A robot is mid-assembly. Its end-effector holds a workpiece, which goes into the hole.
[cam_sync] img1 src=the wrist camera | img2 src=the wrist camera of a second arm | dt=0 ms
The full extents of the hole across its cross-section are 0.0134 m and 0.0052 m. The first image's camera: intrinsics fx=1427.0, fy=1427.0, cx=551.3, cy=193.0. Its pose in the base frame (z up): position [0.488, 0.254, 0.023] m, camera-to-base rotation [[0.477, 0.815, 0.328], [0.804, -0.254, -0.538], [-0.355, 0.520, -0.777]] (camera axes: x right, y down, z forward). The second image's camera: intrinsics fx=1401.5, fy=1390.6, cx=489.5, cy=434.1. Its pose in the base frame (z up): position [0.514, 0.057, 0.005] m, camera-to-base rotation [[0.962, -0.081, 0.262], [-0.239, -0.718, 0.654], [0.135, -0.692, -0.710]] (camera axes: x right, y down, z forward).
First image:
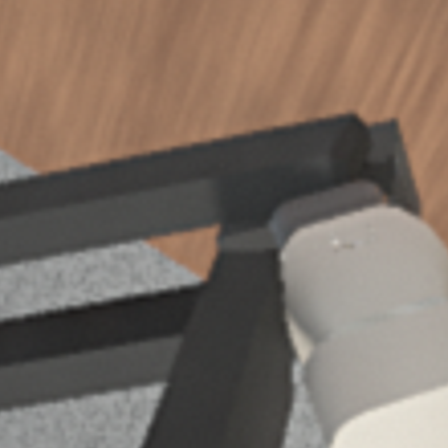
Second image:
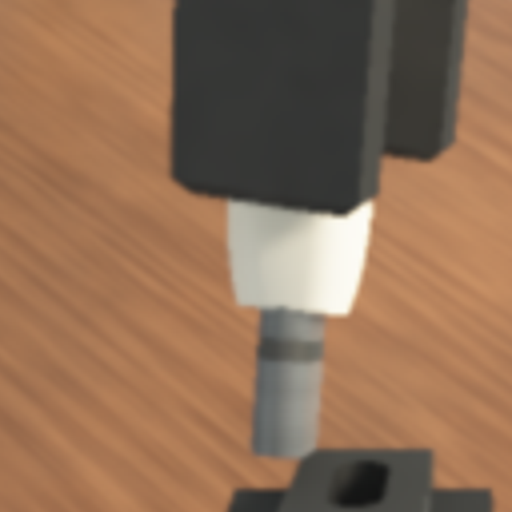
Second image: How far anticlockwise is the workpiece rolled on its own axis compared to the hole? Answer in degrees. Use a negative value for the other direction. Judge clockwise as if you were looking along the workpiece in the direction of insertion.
-2
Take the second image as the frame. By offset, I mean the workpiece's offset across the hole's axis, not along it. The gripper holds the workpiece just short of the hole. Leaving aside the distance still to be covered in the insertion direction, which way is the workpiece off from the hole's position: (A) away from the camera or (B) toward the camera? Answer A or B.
A
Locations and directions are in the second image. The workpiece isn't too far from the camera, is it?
Yes, it is.
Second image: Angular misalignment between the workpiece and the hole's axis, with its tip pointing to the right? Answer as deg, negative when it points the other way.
-6
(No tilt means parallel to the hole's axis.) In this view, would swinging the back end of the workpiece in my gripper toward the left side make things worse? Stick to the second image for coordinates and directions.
No
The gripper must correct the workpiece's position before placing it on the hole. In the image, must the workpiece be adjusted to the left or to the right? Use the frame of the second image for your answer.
To the right
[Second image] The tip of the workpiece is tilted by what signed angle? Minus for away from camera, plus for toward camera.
+12°
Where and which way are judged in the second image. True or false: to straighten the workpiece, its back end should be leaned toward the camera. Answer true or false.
true
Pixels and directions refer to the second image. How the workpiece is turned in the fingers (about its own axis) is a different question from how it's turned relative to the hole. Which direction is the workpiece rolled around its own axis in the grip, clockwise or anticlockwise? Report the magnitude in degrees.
10° anticlockwise
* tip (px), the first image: (327, 210)
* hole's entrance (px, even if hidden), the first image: (319, 267)
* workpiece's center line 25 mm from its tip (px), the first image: (372, 300)
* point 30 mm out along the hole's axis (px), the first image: (298, 385)
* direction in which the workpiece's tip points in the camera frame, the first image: [-0.32, -0.34, 0.89]
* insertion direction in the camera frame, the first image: [-0.09, -0.33, 0.94]
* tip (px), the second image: (284, 451)
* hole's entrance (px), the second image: (359, 483)
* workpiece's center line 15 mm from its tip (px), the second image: (295, 292)
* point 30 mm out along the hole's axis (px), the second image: (349, 155)
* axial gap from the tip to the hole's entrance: 2 mm
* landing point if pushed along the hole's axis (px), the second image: (285, 472)
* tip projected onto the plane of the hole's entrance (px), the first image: (328, 204)
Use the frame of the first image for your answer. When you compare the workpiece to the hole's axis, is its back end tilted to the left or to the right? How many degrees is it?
14° right
